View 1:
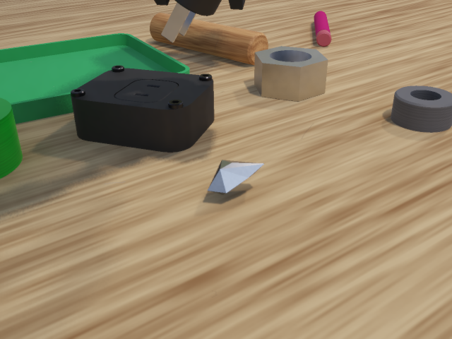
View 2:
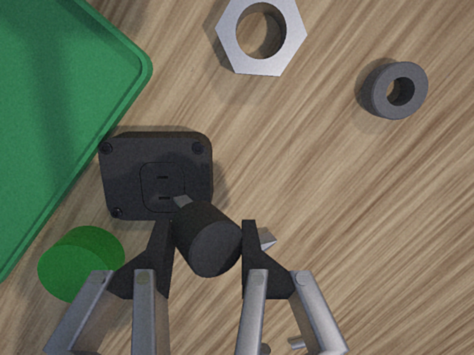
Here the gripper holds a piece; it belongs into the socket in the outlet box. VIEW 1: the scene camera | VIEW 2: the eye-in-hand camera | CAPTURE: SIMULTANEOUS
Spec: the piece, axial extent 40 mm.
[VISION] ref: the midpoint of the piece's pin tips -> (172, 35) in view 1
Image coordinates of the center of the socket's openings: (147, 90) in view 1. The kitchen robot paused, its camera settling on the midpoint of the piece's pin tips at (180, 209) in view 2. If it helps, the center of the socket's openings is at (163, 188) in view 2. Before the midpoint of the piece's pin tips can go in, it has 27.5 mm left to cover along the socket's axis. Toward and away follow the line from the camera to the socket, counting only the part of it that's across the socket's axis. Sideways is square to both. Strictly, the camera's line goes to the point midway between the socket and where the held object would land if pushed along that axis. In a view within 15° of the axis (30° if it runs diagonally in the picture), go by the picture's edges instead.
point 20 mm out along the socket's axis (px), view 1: (143, 49)
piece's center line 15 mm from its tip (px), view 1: (187, 6)
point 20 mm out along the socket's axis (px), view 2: (152, 202)
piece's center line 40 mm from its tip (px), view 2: (218, 250)
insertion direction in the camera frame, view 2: [0.00, -0.33, 0.94]
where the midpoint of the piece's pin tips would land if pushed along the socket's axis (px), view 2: (189, 188)
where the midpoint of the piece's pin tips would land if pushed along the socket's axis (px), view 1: (176, 93)

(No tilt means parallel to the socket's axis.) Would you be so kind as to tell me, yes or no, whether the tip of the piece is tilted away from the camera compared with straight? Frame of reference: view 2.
Yes

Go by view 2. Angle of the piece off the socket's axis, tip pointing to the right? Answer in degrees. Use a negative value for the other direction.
-26

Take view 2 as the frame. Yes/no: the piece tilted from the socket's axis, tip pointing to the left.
yes

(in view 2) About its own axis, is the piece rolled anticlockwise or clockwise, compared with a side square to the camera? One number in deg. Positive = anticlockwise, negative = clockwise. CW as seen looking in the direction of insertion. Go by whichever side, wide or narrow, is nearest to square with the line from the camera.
-34
